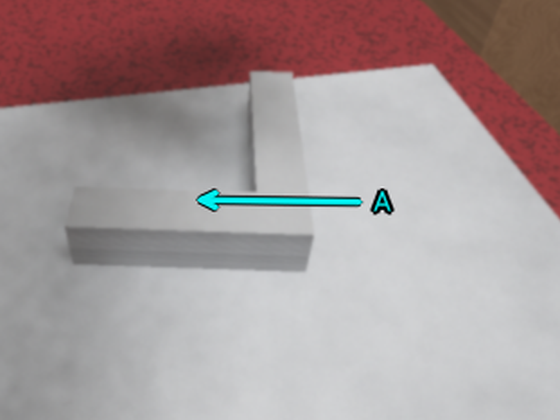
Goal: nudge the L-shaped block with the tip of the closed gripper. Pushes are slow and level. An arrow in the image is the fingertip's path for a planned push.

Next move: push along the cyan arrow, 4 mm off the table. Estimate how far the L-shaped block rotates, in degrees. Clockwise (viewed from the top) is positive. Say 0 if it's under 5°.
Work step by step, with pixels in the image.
The push goes from (358, 202) to (201, 199).
In the image, it goes mostly left.
The center of mass is at (232, 186). Projected to the push's height, it's at (231, 199).
The push's line passes through the center of mass.
Pushing left, through the center of mass, slides it with almost no turn.
Answer: 0
